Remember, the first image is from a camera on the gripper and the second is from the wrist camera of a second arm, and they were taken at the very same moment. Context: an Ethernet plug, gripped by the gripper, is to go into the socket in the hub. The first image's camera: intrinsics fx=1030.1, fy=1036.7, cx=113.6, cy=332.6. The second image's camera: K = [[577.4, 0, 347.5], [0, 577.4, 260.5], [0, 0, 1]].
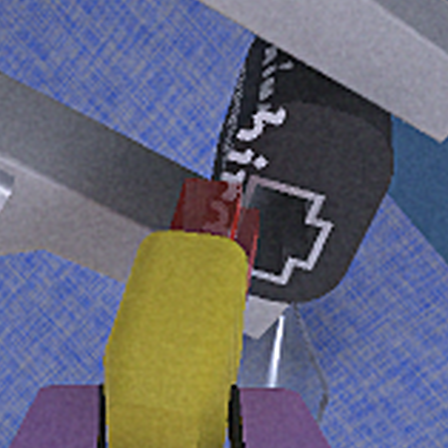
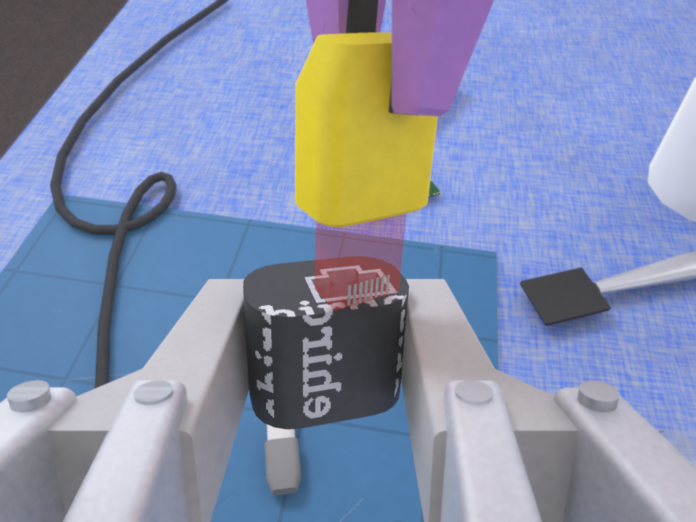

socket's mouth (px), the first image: [269, 231]
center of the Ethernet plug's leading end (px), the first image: [212, 220]
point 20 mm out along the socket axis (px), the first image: [257, 341]
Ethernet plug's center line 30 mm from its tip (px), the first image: [167, 397]
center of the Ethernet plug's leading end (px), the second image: [356, 291]
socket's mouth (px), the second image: [350, 285]
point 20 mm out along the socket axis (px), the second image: [353, 173]
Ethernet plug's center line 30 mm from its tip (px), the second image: [368, 101]
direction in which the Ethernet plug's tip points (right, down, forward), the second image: [-0.04, 0.87, 0.48]
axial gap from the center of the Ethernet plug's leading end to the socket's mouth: 2.8 mm
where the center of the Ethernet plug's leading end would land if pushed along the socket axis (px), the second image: [355, 307]
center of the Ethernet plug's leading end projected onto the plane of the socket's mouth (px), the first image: [214, 207]

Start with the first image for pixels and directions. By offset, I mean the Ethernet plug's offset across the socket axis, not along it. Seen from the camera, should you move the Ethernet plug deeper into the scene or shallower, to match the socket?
Deeper

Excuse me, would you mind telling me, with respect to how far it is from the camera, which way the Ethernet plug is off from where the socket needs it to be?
Too near the camera

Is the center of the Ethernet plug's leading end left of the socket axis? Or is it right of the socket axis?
left

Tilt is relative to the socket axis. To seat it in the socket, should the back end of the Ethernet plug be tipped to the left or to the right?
right

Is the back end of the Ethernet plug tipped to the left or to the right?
left

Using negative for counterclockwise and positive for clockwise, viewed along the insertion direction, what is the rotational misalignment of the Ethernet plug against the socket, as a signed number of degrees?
-15°

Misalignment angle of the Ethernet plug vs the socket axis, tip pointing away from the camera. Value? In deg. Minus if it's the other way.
0

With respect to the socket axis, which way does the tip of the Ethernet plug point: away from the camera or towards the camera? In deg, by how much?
0°

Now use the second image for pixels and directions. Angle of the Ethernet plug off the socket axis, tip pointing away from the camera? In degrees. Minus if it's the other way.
2

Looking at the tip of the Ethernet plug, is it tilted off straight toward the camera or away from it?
Away
